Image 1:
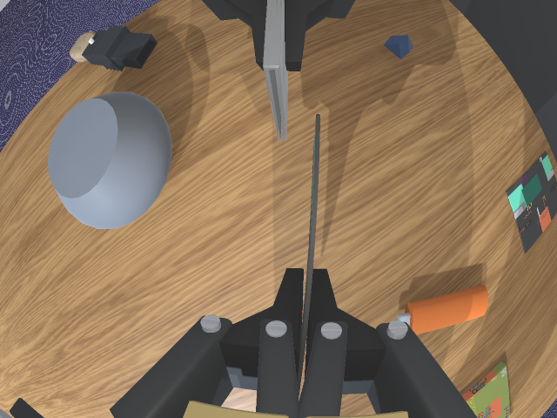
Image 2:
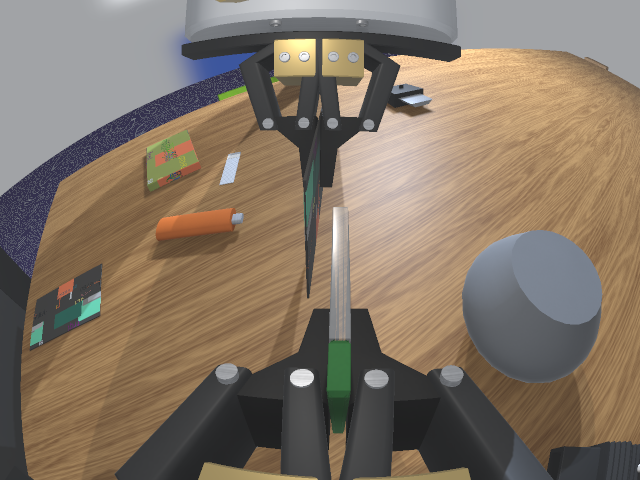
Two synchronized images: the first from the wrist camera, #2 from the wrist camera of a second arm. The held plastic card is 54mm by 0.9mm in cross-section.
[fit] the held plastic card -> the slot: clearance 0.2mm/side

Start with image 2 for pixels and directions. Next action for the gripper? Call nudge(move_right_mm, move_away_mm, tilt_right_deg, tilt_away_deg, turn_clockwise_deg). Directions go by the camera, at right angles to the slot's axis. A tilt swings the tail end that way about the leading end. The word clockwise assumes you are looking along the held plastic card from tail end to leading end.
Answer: nudge(11.8, 0.6, -2, -5, 3)

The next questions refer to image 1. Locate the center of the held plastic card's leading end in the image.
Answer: [315, 141]

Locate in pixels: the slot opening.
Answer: [278, 115]

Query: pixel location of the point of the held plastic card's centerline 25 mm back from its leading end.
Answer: [311, 222]

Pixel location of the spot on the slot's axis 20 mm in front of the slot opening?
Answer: [276, 175]

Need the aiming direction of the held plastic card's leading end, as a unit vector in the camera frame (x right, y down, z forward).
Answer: [0.05, -1.00, -0.07]

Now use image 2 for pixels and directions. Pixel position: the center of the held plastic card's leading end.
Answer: [306, 250]

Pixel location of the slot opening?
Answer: [340, 274]

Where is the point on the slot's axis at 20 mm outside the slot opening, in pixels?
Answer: [340, 231]

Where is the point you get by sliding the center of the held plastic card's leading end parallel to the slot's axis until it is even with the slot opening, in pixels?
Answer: [304, 271]

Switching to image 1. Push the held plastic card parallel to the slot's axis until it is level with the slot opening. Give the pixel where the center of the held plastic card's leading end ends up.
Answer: [315, 114]
